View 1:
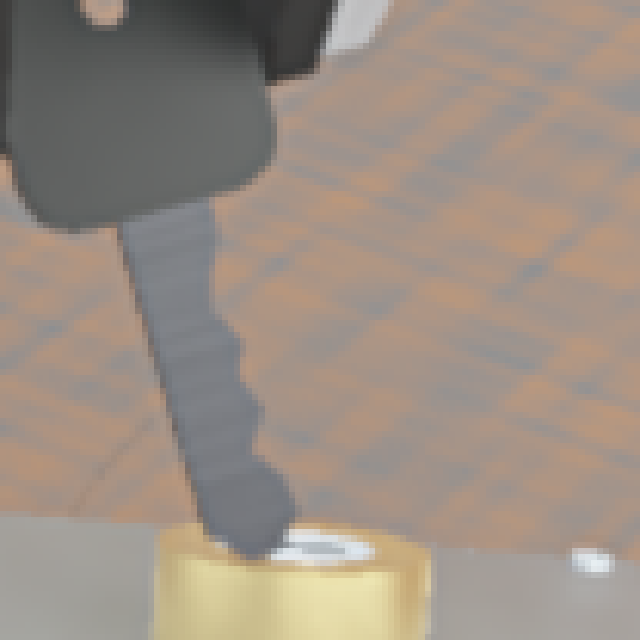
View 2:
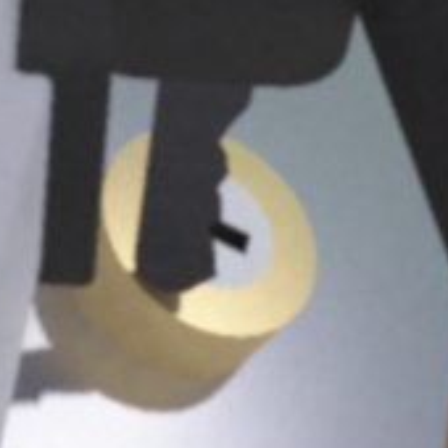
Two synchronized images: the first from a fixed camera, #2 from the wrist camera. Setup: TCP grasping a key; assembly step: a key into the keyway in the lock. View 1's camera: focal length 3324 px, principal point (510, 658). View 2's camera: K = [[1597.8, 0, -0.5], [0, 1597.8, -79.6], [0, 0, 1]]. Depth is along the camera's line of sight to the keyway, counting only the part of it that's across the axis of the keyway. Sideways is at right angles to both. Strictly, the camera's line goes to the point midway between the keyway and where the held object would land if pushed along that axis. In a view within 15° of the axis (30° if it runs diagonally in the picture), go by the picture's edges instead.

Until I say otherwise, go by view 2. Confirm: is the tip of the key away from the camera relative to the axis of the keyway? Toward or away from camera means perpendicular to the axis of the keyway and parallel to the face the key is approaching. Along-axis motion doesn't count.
no
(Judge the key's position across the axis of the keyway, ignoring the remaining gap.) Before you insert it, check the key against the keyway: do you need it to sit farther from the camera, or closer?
Farther
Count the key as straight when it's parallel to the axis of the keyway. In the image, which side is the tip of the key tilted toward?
Right
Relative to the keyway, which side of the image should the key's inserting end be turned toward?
Left
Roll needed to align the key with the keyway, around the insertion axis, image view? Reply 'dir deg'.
cw 15
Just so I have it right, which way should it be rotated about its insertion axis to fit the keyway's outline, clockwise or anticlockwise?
Clockwise
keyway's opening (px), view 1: (294, 546)
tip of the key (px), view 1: (262, 555)
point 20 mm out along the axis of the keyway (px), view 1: (309, 324)
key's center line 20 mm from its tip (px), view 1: (198, 333)
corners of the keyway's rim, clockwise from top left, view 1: (246, 539), (344, 547), (343, 552), (244, 545)
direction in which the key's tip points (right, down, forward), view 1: [0.26, 0.95, 0.19]
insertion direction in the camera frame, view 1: [-0.08, 0.97, 0.21]
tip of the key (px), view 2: (172, 282)
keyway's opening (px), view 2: (211, 226)
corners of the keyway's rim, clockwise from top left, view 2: (177, 196), (250, 235), (245, 256), (170, 217)
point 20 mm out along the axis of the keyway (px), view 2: (301, 124)
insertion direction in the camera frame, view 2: [-0.34, 0.62, 0.70]
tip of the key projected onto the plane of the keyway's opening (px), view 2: (169, 286)
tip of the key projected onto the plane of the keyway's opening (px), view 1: (261, 563)
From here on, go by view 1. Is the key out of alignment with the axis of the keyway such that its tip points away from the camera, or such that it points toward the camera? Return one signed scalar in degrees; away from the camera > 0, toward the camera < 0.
-2
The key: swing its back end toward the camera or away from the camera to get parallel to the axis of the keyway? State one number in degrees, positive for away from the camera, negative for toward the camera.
-2
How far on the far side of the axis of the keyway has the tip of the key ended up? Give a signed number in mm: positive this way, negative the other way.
-9.2
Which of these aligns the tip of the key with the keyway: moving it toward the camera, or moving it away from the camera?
away
